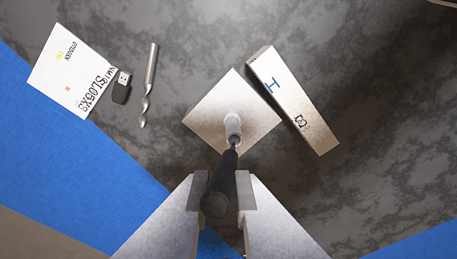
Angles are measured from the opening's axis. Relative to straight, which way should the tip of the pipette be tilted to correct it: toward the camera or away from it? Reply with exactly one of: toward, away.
toward
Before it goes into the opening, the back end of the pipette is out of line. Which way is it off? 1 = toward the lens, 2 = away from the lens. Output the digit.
1
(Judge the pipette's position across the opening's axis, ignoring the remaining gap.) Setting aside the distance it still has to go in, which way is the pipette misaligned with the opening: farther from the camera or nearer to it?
Farther
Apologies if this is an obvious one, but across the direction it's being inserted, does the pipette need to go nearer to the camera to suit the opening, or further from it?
nearer
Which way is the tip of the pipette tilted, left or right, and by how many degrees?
Right, 5 degrees
